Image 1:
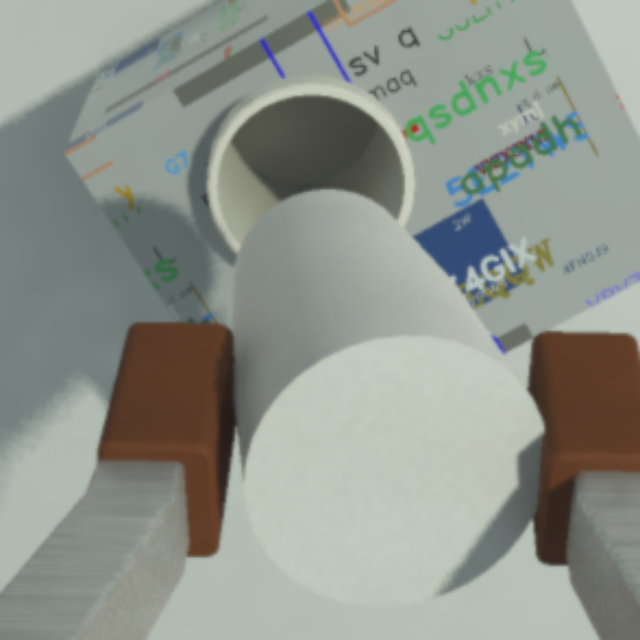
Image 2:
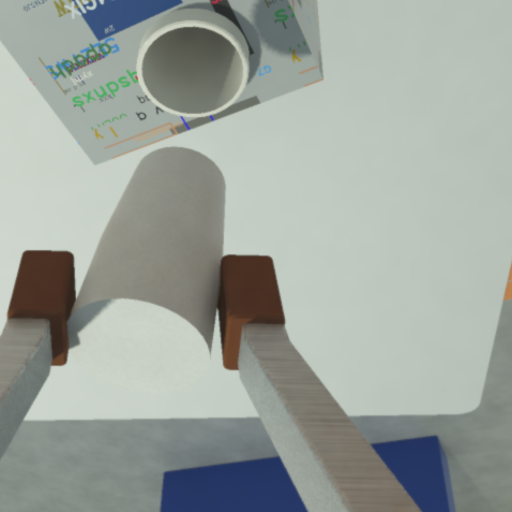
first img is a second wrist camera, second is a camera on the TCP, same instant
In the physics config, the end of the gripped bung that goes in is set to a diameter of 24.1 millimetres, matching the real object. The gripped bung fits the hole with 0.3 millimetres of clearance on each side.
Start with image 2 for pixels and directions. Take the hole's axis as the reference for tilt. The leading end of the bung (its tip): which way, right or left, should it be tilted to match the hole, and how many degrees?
Left, 6°
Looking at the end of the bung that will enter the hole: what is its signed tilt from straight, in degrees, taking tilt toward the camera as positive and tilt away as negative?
-2°
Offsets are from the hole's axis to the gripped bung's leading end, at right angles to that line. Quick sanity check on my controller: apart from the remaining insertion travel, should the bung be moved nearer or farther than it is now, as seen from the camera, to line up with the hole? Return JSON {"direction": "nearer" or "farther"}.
{"direction": "nearer"}
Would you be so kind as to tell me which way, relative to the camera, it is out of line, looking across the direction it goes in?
Away from the camera
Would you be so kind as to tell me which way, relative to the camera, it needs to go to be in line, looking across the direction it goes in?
Toward the camera
